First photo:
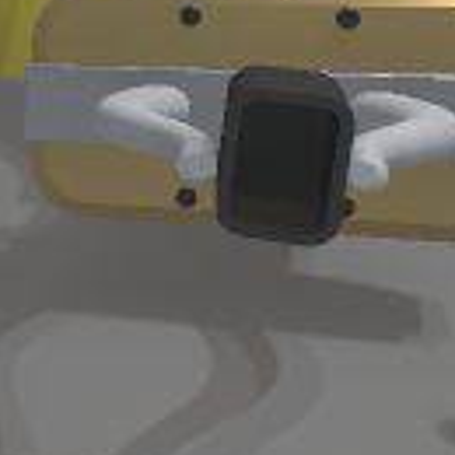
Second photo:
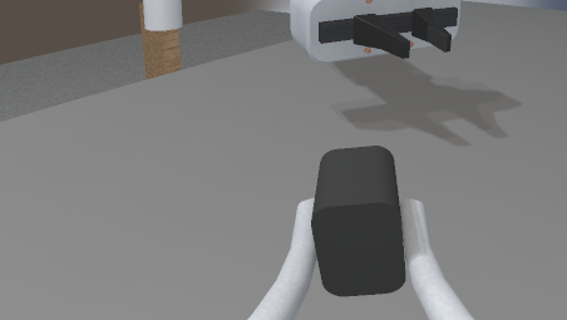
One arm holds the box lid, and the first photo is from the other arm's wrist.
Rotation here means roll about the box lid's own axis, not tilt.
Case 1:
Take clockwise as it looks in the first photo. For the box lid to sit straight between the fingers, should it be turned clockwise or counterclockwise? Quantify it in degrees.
counterclockwise, 5.9°
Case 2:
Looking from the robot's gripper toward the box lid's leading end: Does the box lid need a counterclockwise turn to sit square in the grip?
no
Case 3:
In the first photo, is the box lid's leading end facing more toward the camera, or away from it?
toward
